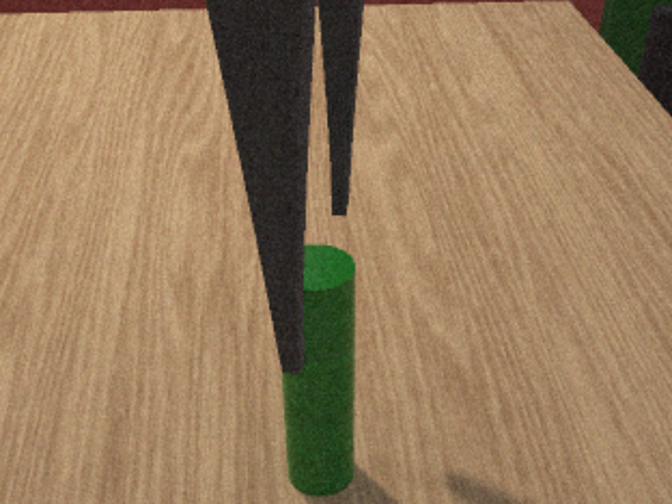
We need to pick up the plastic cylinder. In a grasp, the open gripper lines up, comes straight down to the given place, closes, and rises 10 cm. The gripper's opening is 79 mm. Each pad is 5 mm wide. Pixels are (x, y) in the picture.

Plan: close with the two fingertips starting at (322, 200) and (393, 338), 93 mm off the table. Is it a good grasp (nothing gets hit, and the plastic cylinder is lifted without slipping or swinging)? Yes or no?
No
